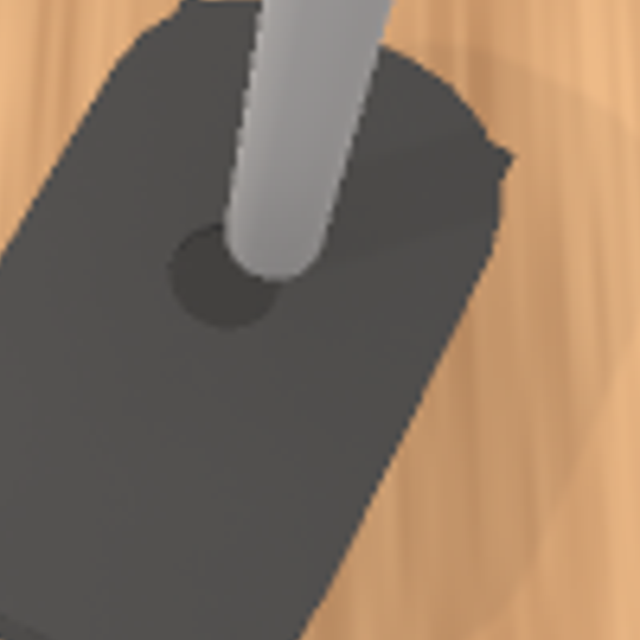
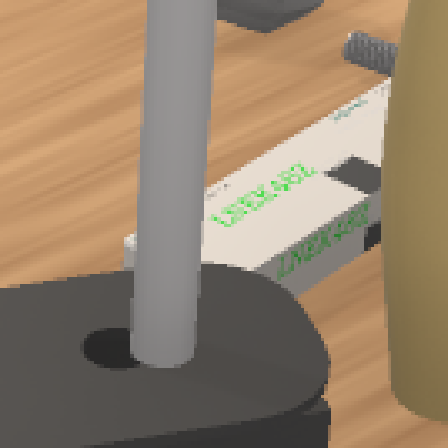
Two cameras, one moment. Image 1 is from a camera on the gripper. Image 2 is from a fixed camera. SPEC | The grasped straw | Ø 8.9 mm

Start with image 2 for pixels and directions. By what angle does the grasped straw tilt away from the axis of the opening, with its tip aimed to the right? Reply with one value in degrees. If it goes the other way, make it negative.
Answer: 0

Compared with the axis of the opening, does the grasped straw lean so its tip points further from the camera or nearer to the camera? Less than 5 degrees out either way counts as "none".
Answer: none

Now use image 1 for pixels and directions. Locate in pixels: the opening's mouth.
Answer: [225, 276]

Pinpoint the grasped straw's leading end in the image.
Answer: [274, 233]

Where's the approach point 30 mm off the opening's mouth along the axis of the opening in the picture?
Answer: [241, 176]

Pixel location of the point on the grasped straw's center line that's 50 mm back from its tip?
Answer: [318, 37]

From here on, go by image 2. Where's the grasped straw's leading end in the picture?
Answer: [162, 349]

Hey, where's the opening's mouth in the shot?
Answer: [117, 348]

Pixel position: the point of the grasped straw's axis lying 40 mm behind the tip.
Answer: [176, 96]

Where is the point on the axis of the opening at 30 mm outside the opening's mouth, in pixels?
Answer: [125, 162]

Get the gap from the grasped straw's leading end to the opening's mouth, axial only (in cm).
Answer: 0.02 cm

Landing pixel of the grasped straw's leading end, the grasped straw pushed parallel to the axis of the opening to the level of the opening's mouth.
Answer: [162, 350]

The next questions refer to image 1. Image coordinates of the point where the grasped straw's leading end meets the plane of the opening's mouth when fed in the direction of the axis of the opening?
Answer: [273, 234]
